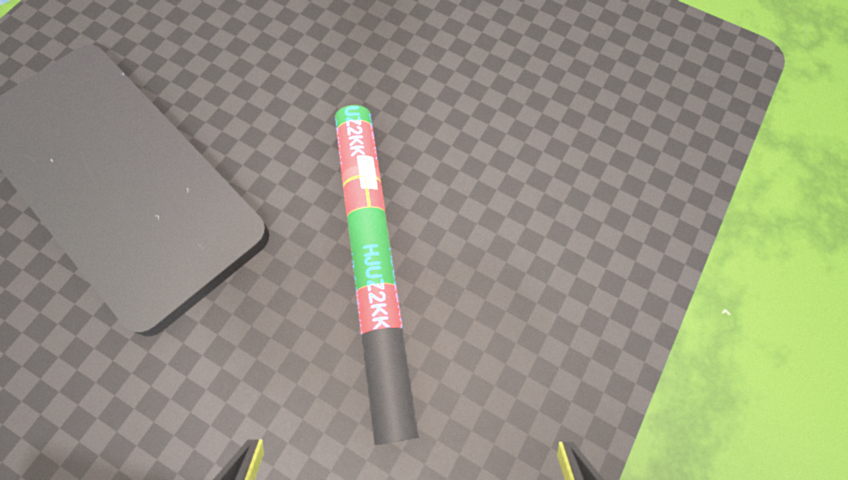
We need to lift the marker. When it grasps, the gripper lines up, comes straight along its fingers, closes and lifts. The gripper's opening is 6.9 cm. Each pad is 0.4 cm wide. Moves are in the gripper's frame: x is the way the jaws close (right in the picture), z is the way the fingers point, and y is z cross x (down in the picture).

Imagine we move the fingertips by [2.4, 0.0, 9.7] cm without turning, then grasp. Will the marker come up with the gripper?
No

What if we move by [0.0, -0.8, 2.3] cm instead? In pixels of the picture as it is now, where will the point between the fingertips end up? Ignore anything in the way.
[411, 359]

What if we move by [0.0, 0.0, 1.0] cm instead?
[411, 417]
